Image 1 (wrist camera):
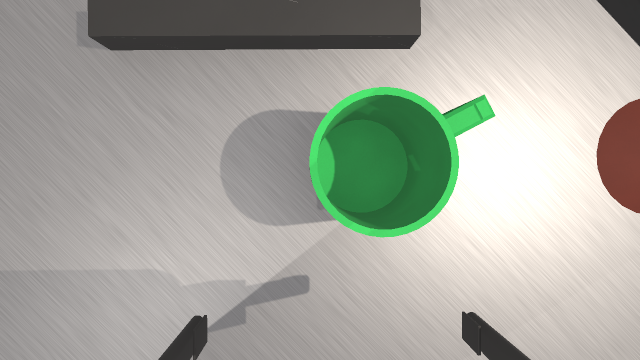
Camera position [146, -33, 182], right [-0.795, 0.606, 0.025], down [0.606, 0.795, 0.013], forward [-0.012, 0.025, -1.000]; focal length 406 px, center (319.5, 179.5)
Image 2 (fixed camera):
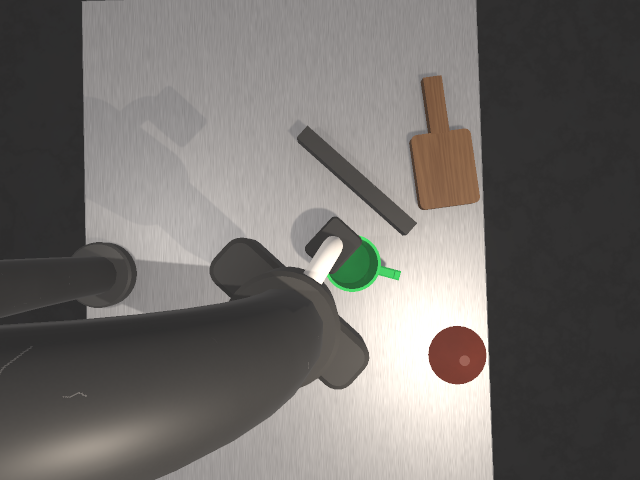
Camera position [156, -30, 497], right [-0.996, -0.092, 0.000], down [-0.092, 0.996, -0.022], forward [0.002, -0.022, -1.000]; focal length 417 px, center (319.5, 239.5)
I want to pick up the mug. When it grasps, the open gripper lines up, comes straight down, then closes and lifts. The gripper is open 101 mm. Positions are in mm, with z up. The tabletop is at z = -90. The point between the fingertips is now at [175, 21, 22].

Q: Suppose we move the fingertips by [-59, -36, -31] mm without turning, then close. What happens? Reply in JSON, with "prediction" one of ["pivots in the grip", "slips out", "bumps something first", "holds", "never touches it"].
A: {"prediction": "holds"}

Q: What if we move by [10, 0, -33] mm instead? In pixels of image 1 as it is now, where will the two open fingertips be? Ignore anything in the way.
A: [208, 314] and [419, 311]

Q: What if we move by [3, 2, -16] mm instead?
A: [214, 320] and [445, 318]

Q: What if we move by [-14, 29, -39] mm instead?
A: [286, 328] and [489, 325]

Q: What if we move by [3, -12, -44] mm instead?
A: [211, 280] and [411, 278]

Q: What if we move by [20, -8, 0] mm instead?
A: [155, 343] and [410, 339]

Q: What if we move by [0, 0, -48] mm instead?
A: [231, 292] and [427, 290]

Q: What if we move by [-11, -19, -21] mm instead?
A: [213, 262] and [438, 260]
